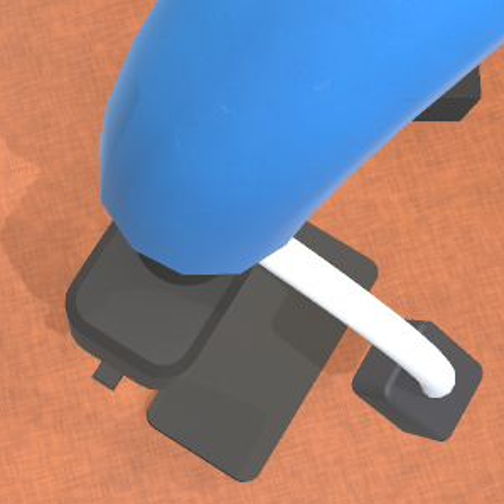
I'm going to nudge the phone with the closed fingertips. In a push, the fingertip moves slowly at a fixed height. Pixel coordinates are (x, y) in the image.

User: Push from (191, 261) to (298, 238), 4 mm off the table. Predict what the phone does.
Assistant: It slides, and turns clockwise by about 15° (seen from above).
